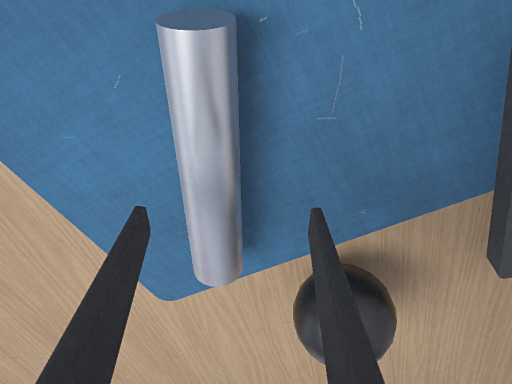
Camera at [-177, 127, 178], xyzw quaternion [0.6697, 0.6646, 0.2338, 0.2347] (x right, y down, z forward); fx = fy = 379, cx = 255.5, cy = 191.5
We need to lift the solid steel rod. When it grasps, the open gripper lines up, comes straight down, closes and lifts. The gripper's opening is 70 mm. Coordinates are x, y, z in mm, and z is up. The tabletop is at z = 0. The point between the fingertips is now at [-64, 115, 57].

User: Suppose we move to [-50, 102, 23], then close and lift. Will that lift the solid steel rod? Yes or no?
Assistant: No
